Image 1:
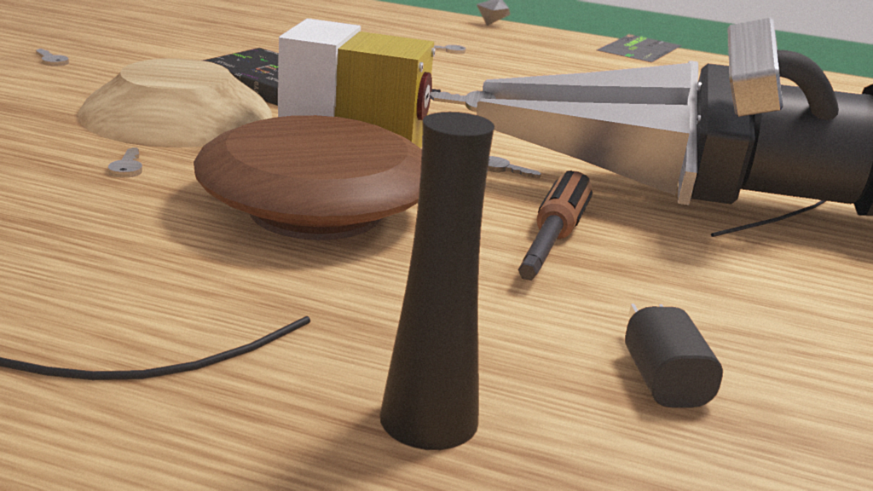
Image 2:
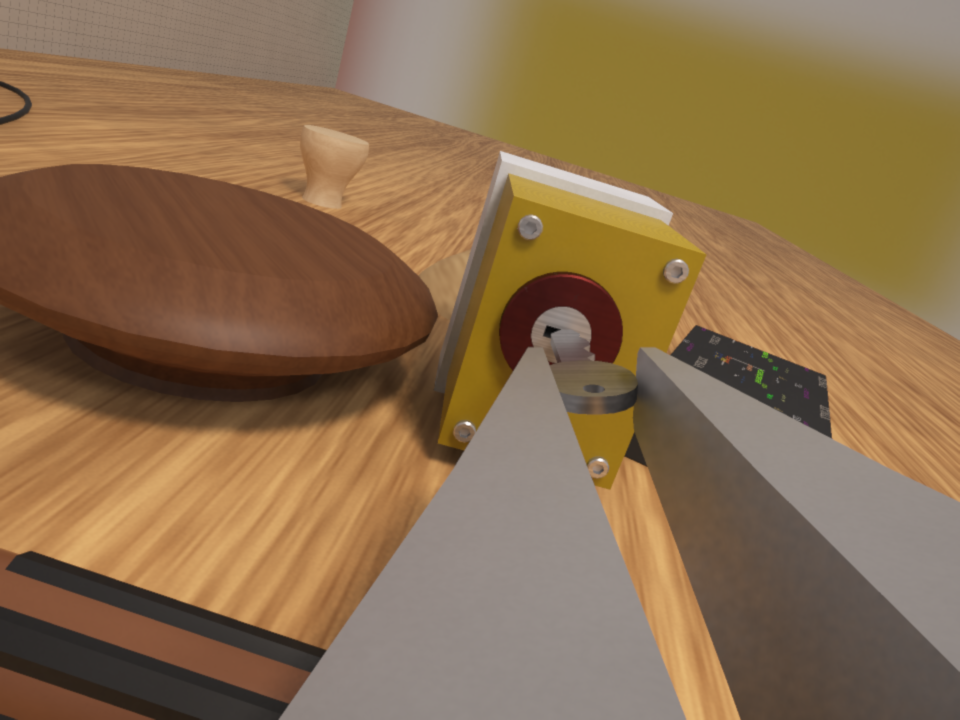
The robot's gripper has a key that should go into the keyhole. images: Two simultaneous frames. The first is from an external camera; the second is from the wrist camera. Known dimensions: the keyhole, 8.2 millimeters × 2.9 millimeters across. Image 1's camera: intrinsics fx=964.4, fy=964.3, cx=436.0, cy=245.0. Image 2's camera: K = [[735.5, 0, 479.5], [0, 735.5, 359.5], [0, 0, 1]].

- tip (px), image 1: (429, 95)
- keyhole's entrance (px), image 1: (427, 96)
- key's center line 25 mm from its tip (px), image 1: (471, 100)
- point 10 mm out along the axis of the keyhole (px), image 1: (443, 98)
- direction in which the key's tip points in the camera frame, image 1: [-0.98, -0.14, 0.11]
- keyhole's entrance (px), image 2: (561, 335)
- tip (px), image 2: (566, 334)
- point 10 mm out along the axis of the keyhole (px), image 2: (565, 349)
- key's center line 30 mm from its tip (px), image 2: (588, 385)
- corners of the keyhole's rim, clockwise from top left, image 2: (546, 324), (580, 334), (576, 345), (542, 336)
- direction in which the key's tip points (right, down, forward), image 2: [-0.03, -0.35, 0.93]
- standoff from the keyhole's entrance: 2 mm
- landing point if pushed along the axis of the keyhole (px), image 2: (565, 332)
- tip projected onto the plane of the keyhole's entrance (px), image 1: (427, 94)
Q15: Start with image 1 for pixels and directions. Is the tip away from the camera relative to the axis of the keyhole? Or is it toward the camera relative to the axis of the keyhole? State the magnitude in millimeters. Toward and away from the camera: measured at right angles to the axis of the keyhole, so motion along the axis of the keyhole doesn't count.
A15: 0 mm
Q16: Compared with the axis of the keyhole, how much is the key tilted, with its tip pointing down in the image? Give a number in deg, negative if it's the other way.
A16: 1
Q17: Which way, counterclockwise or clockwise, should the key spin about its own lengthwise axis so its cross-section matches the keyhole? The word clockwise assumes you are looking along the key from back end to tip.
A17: clockwise
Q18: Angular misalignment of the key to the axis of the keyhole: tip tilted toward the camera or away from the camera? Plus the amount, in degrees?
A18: toward, 2 deg
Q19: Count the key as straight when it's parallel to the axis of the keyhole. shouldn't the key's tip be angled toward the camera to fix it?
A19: no
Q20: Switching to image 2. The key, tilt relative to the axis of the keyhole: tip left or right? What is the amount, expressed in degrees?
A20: left, 2 deg
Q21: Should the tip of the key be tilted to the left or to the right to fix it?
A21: The tip should be tilted to the right.
